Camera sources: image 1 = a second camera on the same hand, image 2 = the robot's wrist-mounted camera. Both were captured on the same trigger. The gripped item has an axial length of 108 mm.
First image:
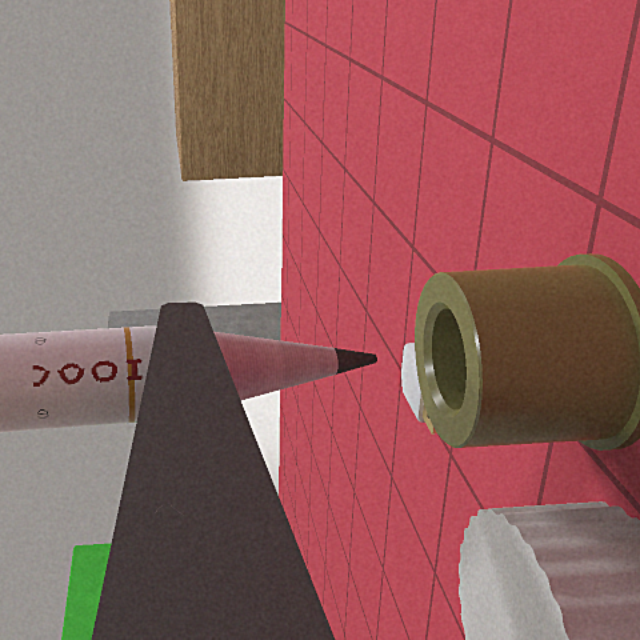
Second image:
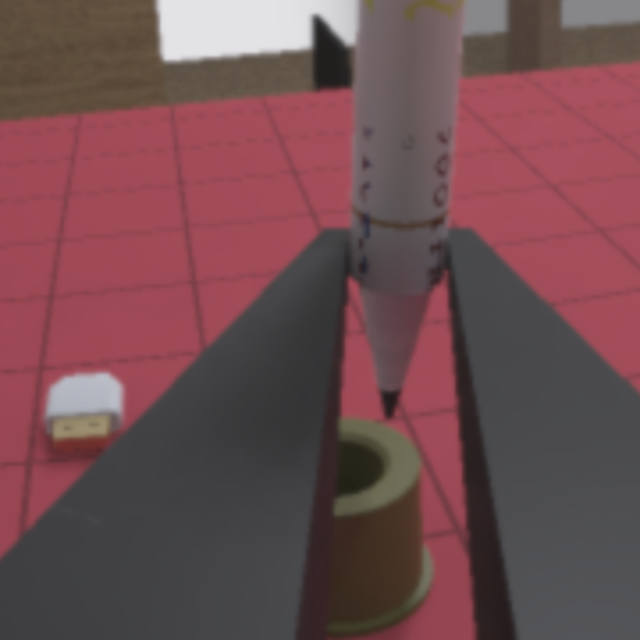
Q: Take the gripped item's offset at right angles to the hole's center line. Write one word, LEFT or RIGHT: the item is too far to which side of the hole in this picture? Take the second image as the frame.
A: RIGHT
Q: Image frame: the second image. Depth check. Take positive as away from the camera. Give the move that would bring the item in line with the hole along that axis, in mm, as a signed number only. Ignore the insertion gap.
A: +10.6
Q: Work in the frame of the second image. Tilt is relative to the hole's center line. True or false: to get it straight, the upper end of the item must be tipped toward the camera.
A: False
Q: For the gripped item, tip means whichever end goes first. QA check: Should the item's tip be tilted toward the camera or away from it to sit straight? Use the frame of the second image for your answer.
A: The tip should be tilted 5° toward the camera.
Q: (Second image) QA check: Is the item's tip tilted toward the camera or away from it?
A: The tip is tilted 5° away from the camera.
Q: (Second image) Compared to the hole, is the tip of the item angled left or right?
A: Left.
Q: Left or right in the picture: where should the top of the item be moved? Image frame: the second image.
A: Left
